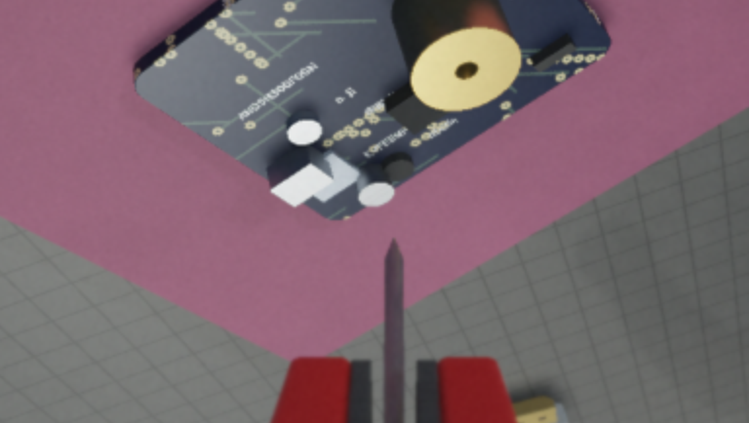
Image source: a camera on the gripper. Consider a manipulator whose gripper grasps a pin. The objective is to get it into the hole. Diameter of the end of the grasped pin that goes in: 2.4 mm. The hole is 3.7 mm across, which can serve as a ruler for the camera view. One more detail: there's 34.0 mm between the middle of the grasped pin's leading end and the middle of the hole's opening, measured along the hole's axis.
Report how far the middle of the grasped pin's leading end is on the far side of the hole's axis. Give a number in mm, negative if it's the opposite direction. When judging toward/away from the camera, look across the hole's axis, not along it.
-11
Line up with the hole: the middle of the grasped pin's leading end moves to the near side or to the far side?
Far side
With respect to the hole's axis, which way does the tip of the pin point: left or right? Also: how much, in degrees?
Right, 10.2 degrees
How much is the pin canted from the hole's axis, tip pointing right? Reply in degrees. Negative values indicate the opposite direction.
10.2
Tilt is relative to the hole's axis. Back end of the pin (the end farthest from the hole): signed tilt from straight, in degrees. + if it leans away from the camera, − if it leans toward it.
-9.8°
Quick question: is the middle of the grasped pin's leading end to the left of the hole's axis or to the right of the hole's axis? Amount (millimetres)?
Left, 17 mm
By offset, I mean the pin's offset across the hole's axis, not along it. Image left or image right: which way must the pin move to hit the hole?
Image right
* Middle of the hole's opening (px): [466, 70]
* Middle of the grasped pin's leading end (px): [394, 239]
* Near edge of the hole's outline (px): [464, 62]
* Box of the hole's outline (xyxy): [454, 61, 478, 79]
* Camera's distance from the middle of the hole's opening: 17.7 cm
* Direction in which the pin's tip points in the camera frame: [0.00, -0.69, 0.72]
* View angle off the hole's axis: 47.2 degrees
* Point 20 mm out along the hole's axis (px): [502, 169]
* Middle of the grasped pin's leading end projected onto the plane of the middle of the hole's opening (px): [343, 54]
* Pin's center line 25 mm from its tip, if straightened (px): [441, 412]
